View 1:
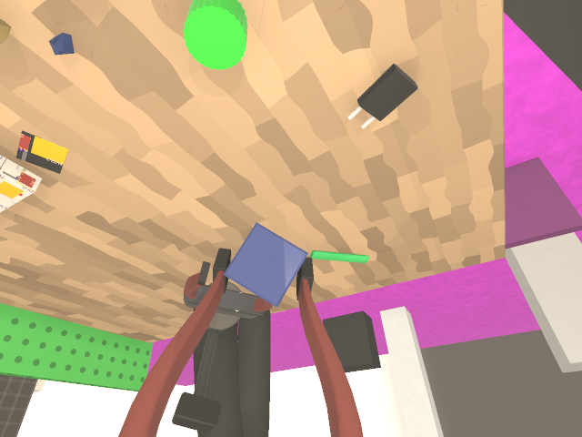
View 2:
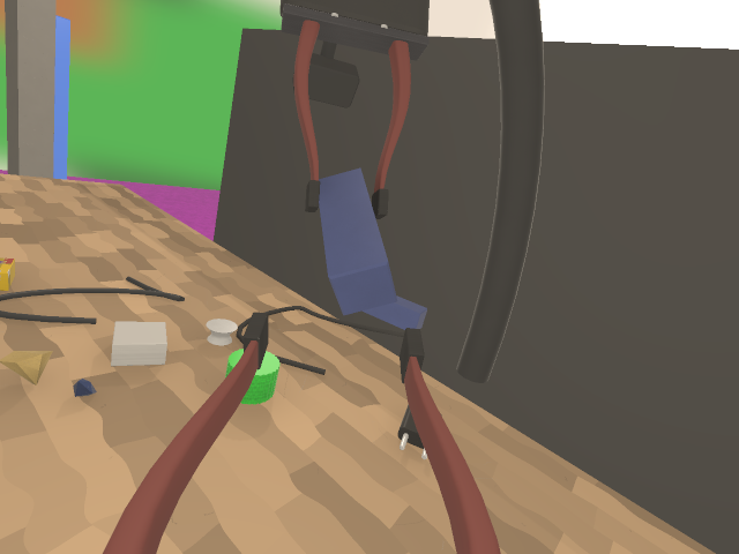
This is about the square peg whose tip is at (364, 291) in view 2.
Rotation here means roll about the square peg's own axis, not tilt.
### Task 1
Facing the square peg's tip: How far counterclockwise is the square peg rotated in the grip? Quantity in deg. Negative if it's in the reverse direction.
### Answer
25
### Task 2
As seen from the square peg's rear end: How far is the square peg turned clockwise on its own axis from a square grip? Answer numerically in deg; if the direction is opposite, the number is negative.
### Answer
25
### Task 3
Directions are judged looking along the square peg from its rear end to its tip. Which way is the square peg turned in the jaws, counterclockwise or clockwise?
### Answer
Clockwise
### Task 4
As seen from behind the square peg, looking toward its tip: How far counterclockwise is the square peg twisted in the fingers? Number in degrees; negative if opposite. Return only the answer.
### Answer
-25
